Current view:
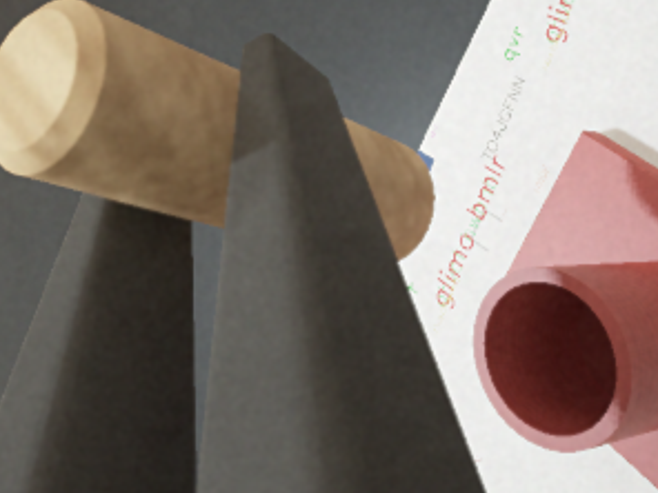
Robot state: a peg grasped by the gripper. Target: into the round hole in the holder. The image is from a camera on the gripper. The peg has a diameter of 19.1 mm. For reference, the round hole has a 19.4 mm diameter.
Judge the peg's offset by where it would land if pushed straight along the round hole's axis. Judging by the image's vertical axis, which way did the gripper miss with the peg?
Up
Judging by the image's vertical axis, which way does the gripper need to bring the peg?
Down
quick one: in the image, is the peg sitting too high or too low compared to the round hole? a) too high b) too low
a
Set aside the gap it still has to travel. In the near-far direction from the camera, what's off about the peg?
It's too far from the camera.
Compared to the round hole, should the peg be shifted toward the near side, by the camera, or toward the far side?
Toward the near side, 19.6 mm.
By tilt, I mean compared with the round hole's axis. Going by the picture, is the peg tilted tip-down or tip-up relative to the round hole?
tip-down
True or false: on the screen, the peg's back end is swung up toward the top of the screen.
True
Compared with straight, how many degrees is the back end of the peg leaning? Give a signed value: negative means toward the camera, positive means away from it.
-9.5°
